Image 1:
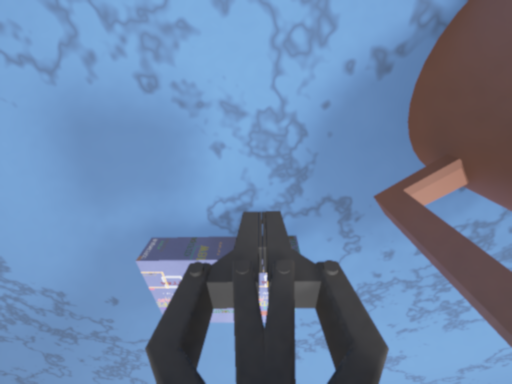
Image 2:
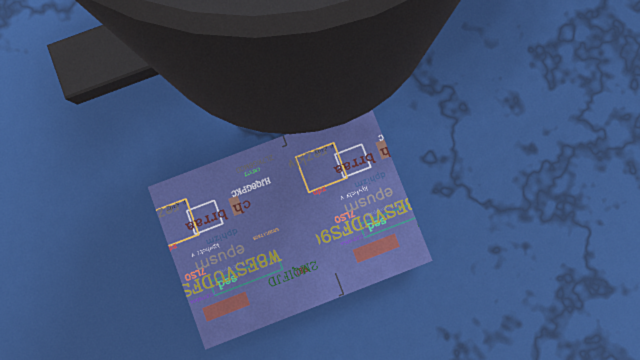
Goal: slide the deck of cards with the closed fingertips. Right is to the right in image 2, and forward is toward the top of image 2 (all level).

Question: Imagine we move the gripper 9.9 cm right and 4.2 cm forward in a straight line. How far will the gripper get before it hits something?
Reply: About 2.7 cm
